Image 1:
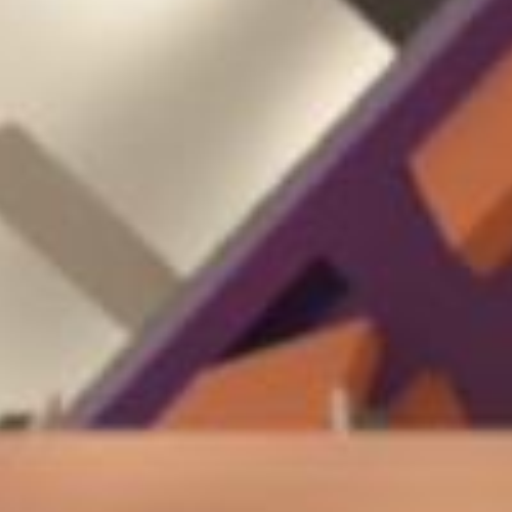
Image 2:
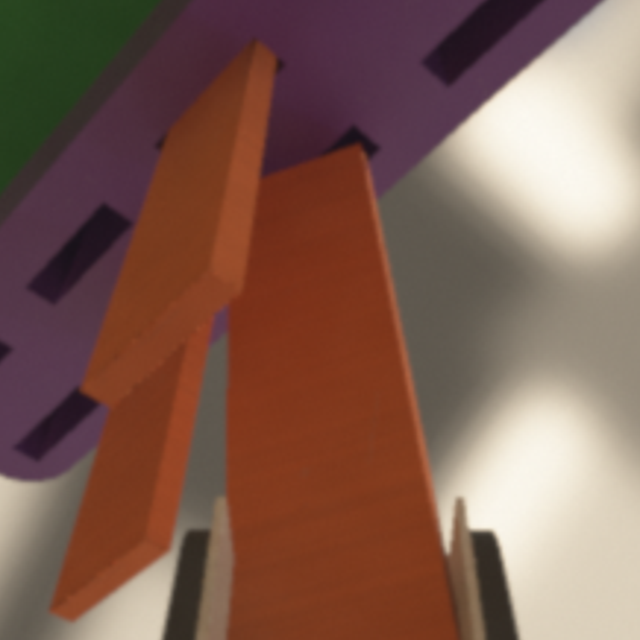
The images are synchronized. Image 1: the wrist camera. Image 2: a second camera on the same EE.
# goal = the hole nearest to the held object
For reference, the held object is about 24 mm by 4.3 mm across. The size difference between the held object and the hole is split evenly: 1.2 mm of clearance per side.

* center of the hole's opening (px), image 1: (269, 338)
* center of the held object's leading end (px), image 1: (290, 359)
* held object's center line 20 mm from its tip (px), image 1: (274, 385)
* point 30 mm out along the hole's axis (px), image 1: (263, 397)
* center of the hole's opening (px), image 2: (314, 185)
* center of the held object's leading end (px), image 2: (297, 175)
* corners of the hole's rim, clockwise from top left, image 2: (251, 220), (353, 123), (381, 148), (279, 242)
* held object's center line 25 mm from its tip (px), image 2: (306, 269)
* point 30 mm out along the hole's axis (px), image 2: (310, 288)
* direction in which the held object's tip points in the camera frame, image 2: [-0.09, -0.67, 0.73]
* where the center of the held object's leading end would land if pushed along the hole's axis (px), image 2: (298, 172)
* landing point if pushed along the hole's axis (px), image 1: (290, 357)
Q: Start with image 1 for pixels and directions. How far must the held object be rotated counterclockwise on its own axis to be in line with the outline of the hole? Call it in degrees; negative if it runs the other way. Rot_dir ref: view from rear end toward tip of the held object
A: +27
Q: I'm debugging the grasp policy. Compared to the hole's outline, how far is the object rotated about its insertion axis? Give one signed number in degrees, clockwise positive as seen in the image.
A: 27°
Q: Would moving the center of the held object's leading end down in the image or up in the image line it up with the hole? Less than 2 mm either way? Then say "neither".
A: up
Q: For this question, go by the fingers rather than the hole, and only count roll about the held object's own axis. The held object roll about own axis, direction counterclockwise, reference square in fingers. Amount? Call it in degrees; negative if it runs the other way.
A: +19
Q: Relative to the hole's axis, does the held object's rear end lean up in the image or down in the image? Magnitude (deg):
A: 5 degrees up
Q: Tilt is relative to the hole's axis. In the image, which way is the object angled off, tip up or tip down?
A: Tip down
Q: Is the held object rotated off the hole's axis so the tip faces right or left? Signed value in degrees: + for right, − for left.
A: +5
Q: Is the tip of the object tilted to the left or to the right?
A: The tip is tilted to the right.
